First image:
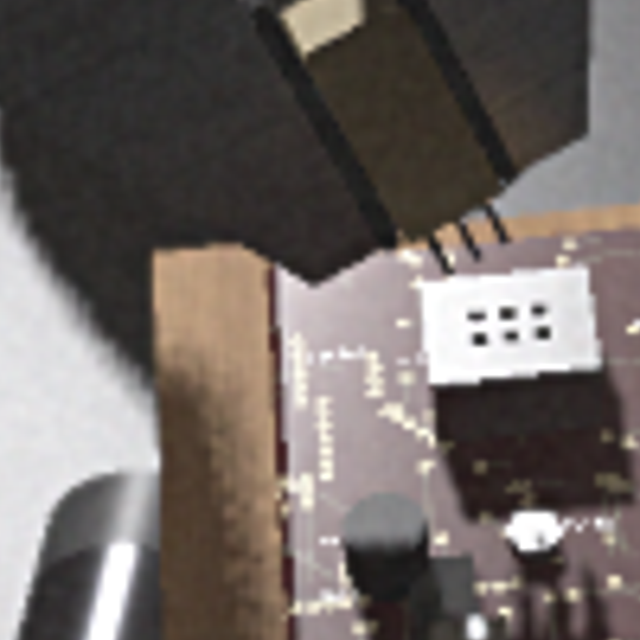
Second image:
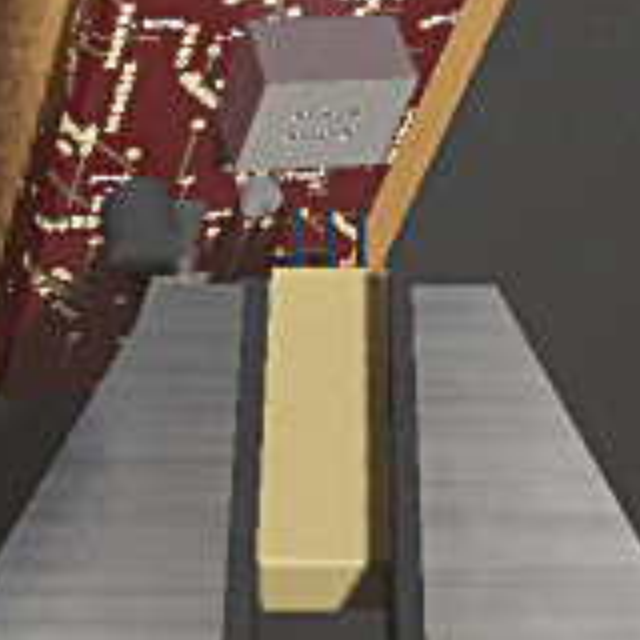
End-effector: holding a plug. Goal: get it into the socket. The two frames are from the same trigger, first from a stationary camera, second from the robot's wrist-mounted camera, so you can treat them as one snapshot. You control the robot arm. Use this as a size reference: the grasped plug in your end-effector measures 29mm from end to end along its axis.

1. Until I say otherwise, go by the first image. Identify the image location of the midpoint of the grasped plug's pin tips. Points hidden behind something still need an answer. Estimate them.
(472, 247)
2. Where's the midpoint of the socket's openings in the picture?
(509, 324)
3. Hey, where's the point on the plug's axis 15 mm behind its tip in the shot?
(404, 124)
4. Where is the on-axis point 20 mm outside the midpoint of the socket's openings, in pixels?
(497, 146)
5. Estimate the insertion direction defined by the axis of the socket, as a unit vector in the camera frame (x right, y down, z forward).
[0.02, 0.80, 0.60]
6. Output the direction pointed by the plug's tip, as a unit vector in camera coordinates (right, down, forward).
[0.31, 0.73, 0.61]
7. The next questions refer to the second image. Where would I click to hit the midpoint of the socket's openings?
(326, 125)
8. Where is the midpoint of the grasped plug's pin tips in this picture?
(329, 225)
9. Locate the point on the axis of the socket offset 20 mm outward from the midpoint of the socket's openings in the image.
(400, 335)
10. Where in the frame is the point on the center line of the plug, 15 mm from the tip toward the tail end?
(326, 397)
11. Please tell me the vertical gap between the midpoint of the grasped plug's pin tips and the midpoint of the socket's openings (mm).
9.6
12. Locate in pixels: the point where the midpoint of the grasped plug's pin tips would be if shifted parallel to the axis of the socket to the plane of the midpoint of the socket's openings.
(297, 129)
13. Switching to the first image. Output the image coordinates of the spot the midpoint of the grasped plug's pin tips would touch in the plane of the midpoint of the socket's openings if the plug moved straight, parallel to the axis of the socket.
(478, 330)
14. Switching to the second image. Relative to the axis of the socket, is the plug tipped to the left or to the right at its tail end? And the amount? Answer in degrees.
16° left
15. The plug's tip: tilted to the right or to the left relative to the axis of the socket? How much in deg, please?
16° right
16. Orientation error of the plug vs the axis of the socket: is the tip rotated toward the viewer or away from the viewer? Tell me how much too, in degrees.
8° away
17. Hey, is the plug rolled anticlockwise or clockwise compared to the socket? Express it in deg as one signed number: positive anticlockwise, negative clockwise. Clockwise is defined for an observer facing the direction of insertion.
15
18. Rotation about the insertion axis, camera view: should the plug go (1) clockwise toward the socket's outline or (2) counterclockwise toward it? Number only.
1
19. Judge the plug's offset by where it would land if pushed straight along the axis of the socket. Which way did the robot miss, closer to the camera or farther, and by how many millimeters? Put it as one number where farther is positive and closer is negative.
-0.9 mm
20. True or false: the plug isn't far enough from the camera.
True
